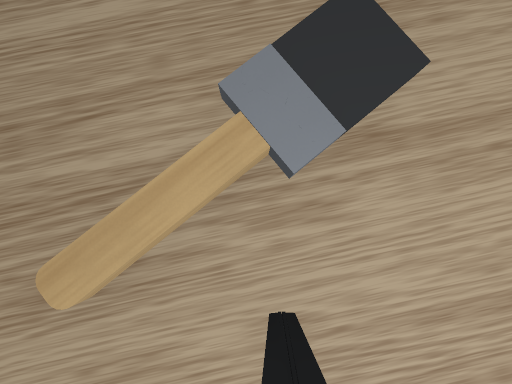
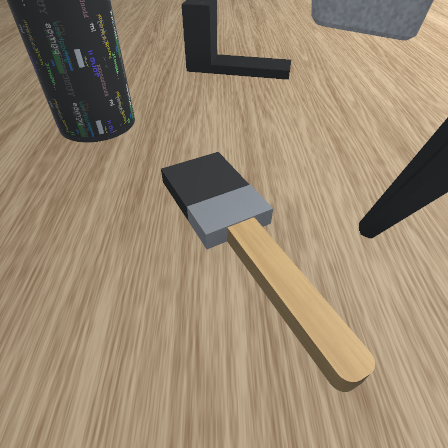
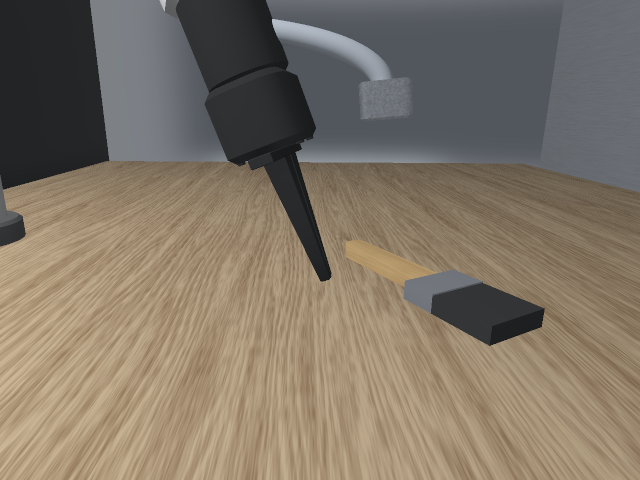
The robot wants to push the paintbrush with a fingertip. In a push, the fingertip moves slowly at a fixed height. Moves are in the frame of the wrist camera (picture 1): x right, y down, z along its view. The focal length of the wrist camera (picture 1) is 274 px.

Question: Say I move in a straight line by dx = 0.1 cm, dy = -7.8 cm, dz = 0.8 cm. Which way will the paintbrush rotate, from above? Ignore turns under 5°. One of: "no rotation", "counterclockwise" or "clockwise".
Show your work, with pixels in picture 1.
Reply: The push goes from (281, 319) to (281, 112).
In picture 1, it goes mostly up.
The center of mass is at (260, 129).
The push's line passes right of the center of mass.
Pushing up, right of the center of mass, turns it counterclockwise.
Answer: counterclockwise

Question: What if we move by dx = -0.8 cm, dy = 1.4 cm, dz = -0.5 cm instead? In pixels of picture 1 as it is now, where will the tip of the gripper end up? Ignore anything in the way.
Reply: (261, 365)

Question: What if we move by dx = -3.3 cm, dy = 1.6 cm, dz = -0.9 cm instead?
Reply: (185, 380)

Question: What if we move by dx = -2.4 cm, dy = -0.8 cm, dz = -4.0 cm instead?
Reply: (190, 369)

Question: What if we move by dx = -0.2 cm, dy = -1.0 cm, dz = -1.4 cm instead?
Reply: (278, 307)

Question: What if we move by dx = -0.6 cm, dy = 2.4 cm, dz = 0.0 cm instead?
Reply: (265, 383)
